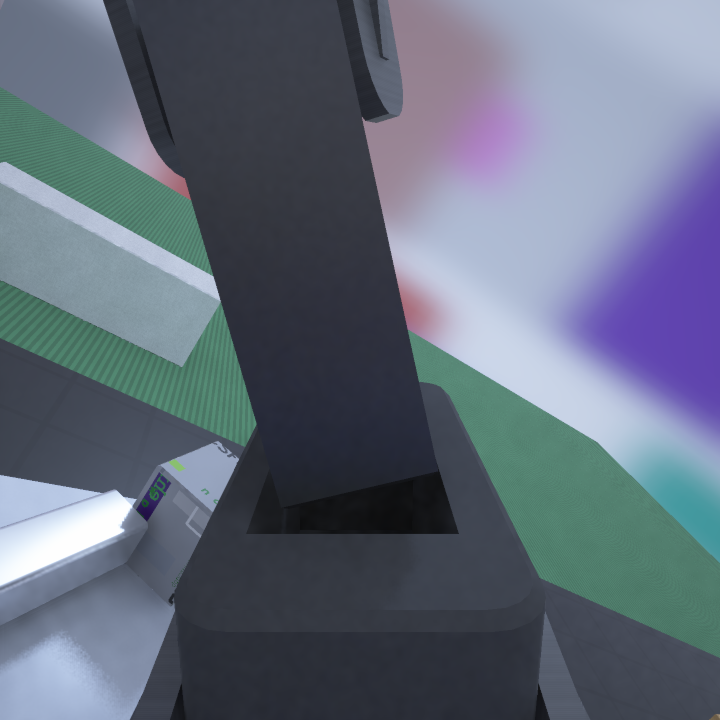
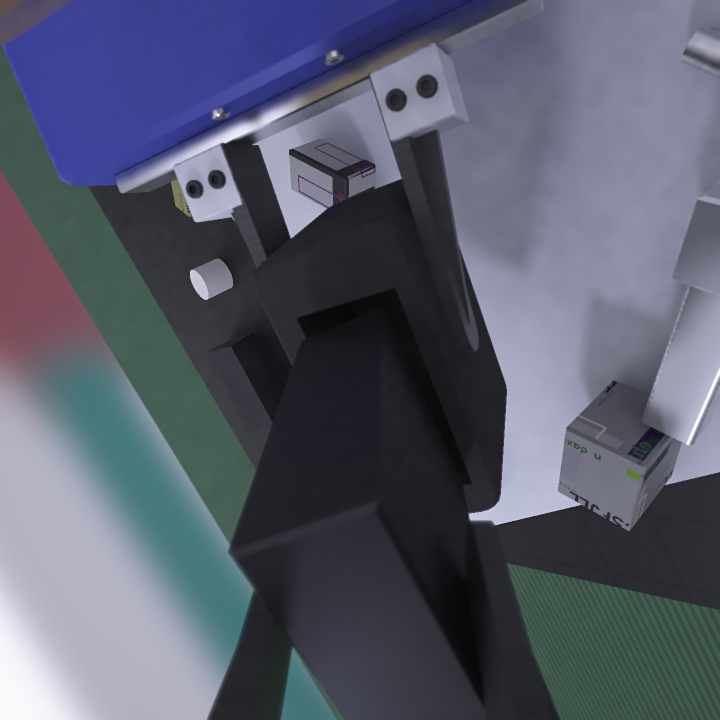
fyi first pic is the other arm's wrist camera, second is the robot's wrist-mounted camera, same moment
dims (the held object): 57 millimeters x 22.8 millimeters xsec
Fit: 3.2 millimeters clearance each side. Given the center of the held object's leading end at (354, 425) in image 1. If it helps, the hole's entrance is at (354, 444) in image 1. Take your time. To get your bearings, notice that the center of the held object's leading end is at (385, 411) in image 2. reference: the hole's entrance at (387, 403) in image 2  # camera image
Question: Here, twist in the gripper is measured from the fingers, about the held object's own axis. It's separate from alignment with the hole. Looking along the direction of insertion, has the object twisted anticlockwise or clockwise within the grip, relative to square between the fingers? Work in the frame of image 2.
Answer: anticlockwise
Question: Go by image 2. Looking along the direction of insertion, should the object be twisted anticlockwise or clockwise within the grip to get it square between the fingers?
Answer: clockwise
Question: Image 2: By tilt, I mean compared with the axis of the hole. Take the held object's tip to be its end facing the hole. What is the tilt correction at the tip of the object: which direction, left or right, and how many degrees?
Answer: Right, 10°
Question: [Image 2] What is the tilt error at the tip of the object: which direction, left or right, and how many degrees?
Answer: Left, 10°
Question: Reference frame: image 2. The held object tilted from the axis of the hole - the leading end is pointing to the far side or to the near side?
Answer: Far side
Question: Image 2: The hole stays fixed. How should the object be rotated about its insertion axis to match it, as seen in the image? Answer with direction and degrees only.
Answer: clockwise 3 degrees
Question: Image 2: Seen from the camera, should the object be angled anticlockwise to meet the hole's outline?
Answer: No
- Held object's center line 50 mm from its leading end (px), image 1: (286, 154)
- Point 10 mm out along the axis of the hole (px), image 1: (354, 394)
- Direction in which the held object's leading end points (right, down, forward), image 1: [0.23, 0.95, 0.24]
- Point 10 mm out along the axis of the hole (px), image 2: (379, 424)
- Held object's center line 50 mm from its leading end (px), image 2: (386, 538)
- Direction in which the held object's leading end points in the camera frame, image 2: [0.04, -0.41, 0.91]
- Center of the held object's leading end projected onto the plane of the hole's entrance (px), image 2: (388, 404)
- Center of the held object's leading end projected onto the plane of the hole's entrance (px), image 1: (354, 443)
